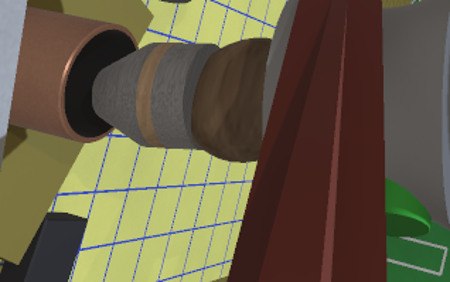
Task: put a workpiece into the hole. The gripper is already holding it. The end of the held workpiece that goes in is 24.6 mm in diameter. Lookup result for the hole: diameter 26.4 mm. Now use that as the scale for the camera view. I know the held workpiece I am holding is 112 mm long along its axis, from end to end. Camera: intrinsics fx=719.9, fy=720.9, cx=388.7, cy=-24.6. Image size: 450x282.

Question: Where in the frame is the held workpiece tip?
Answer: (107, 92)
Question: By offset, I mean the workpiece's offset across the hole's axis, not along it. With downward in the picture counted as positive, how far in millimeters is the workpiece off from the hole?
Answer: +1.9 mm
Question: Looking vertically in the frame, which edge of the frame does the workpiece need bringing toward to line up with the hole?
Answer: The top edge
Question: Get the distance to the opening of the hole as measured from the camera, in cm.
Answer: 19.0 cm
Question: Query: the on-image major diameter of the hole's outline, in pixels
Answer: 112
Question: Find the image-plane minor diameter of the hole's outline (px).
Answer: 67
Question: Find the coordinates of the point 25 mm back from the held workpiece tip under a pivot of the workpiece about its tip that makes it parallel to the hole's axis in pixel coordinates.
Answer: (197, 113)
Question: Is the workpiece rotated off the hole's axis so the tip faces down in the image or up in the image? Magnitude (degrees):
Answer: 9.3 degrees down
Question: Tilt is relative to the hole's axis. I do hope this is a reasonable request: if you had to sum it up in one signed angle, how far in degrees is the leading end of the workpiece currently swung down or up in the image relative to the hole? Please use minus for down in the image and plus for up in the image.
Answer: -9.3°
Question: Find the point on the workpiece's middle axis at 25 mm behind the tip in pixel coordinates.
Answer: (202, 95)
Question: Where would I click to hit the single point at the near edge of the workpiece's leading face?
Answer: (92, 89)
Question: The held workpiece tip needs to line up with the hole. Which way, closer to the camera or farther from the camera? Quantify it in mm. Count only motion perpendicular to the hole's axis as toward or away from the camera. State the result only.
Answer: 0.8 mm closer
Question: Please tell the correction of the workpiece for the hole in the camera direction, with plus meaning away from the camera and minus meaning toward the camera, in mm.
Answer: -0.8 mm
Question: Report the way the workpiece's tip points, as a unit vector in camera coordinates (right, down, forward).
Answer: [-0.97, 0.00, 0.22]
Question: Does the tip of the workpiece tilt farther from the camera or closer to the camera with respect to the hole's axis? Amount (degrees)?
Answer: 1.4 degrees closer
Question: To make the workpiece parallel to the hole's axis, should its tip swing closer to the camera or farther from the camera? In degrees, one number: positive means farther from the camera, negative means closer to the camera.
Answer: 1.4
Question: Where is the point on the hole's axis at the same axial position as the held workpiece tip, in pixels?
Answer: (108, 84)
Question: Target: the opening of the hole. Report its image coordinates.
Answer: (103, 83)
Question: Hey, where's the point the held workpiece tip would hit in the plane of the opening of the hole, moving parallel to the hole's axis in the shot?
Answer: (103, 91)
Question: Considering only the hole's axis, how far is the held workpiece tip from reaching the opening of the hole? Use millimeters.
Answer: 1.2 mm
